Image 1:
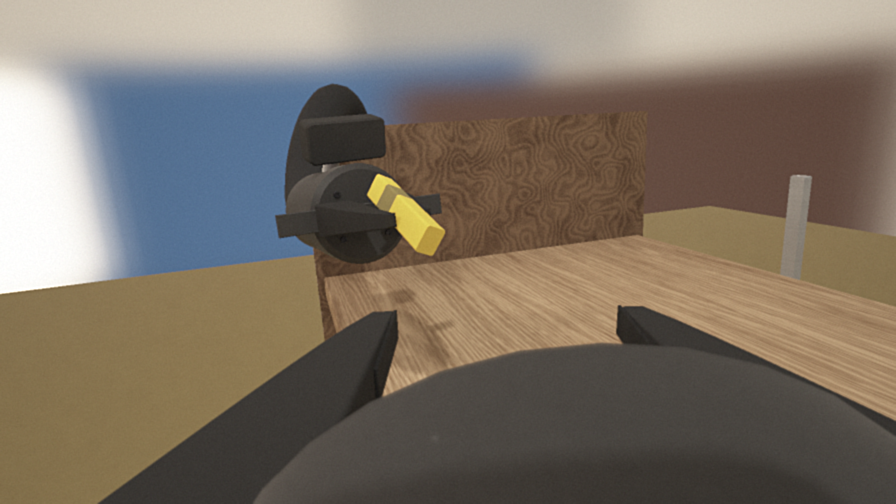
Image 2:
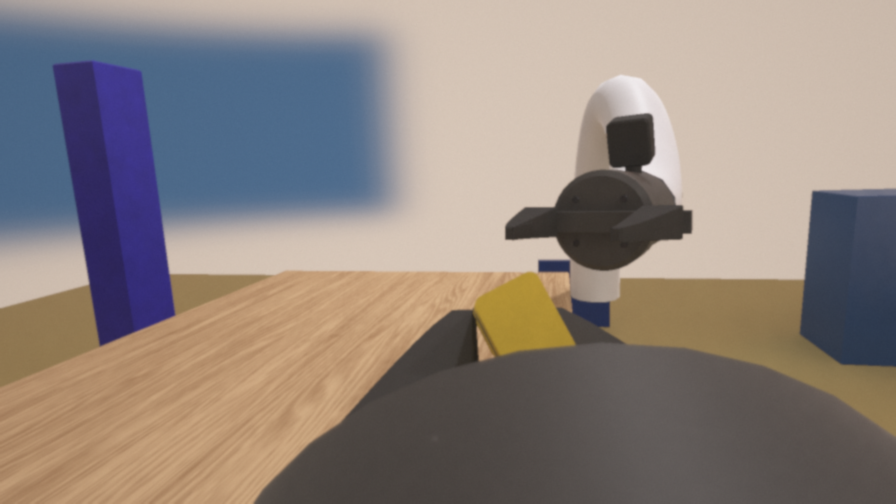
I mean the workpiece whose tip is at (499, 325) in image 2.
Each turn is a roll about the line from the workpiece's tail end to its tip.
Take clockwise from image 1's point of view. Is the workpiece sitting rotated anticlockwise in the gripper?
No

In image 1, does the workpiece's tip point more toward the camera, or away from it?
Toward

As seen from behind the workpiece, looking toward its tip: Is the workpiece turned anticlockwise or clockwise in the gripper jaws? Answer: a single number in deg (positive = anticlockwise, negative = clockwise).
26
